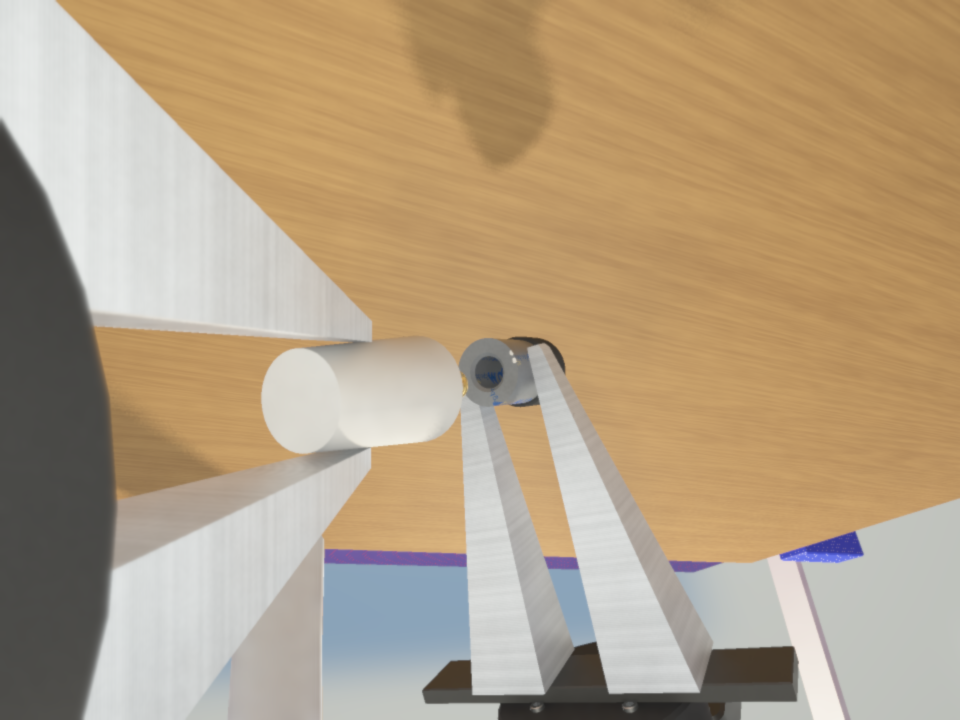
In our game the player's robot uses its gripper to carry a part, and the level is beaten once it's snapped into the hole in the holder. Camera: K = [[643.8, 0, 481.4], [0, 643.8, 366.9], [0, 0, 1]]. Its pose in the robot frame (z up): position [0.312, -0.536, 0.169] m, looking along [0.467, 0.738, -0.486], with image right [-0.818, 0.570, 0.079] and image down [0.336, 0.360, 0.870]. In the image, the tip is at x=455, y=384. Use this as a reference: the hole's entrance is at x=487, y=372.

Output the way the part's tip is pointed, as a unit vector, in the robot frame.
[0.02, 0.91, -0.42]

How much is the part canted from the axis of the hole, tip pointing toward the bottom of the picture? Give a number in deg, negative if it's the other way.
-2

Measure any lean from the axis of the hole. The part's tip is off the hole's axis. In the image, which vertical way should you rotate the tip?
Down

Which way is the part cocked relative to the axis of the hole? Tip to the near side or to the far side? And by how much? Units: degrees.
2 degrees to the far side

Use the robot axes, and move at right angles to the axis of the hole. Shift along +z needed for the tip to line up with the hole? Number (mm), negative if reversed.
-2.7

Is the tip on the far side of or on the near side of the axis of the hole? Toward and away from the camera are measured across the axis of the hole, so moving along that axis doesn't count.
far side

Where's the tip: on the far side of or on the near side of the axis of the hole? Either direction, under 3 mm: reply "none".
none

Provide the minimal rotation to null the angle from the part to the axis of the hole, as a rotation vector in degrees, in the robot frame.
[2, 1, 1]

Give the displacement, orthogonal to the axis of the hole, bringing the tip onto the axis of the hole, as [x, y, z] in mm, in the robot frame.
[-3.2, -1.1, -2.7]
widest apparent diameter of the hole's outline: 33 px
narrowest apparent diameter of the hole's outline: 28 px
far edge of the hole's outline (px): x=473, y=372
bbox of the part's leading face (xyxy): [442, 369, 468, 399]
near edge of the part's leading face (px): x=468, y=384
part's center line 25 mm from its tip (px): x=411, y=389
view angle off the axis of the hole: 29 degrees
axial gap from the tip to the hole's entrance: 17.2 mm
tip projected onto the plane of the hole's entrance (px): x=482, y=383
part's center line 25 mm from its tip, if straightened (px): x=408, y=387
